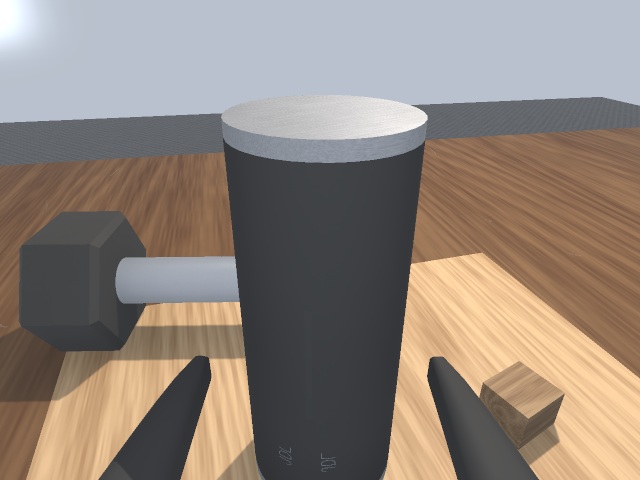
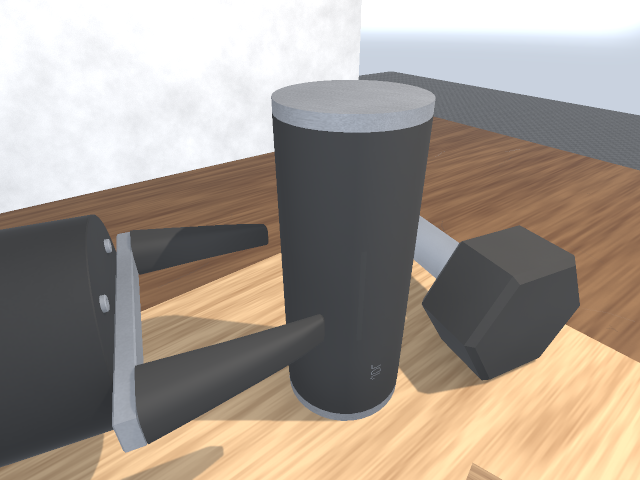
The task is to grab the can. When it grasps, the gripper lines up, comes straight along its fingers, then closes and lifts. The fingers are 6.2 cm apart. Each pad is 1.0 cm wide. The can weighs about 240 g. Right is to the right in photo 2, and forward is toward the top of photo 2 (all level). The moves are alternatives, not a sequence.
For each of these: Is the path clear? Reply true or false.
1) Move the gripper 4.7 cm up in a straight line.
true
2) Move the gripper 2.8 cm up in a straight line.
true
